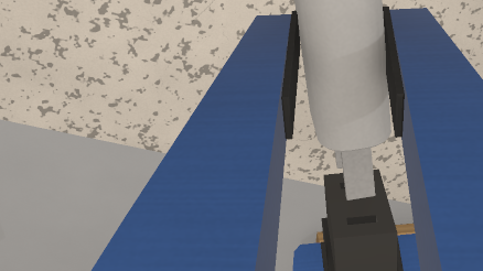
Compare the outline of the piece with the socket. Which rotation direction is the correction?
Clockwise
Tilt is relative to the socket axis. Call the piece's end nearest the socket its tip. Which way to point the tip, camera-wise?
Away from the camera.
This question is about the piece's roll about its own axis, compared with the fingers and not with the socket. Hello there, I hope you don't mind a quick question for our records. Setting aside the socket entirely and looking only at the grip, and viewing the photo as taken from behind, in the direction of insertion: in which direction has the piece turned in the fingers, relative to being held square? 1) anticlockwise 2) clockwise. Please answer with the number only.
1
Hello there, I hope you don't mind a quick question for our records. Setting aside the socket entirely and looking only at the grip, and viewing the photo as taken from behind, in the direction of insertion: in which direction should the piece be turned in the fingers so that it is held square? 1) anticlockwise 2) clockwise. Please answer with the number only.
2
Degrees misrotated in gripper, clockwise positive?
-9°
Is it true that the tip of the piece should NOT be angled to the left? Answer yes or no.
no
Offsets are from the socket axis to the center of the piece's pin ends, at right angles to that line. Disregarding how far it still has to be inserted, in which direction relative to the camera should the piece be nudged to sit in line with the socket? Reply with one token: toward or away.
away
